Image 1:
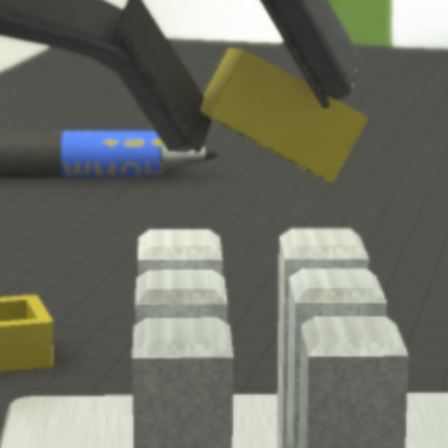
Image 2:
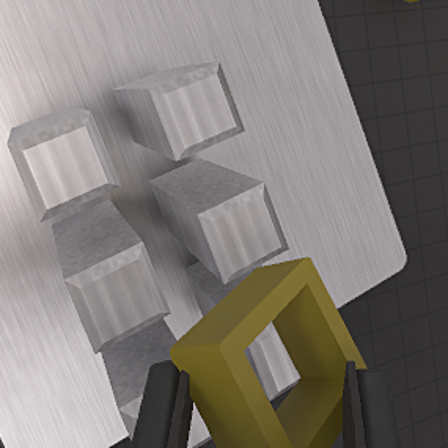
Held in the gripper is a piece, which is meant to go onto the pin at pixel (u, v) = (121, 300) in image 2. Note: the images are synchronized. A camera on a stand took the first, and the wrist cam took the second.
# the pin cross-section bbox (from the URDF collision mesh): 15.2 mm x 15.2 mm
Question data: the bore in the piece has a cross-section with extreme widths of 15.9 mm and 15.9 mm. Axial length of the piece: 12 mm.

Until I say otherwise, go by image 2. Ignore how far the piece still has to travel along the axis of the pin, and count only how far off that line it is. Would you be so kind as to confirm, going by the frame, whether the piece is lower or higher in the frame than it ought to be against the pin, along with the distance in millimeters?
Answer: Lower, 4.3 mm
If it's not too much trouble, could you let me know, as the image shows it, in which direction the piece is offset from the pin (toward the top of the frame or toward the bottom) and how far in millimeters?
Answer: Toward the bottom of the frame, 4.3 mm
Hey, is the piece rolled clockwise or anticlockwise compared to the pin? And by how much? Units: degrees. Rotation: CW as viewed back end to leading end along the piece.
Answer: 2° anticlockwise
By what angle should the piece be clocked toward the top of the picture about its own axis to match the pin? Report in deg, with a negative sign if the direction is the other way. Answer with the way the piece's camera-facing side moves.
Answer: +2
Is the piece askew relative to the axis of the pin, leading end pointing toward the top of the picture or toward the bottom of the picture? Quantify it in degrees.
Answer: 19° down
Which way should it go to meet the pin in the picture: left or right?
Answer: Left
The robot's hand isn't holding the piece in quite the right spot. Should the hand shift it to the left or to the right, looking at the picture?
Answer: It should shift it to the left.
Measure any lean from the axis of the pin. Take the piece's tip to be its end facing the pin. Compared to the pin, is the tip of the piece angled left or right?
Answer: Left.
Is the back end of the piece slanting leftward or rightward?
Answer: It slants rightward.
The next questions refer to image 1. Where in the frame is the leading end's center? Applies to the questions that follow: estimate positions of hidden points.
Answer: (261,145)
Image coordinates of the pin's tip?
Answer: (180,279)
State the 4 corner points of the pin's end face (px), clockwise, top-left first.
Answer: (148,270), (212,269), (214,288), (147,289)
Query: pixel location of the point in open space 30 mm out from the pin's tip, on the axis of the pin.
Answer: (180,104)
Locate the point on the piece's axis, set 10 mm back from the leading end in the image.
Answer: (291,90)
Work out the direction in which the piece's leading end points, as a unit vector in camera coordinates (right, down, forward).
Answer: [-0.47, 0.88, 0.04]
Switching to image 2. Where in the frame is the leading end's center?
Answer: (249,367)
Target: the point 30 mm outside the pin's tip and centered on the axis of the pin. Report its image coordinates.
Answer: (154,370)
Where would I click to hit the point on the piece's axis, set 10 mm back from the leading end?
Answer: (295,365)
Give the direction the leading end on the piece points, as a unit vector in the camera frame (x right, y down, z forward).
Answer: [-0.68, 0.35, 0.64]
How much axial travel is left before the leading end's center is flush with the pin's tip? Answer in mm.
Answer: 25.2 mm
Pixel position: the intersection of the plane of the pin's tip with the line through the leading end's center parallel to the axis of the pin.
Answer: (203,312)
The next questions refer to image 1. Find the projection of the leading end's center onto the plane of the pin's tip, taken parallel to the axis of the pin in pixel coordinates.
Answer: (260,296)
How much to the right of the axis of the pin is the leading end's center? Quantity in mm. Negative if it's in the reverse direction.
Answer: +13.3
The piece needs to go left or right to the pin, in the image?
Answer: Left
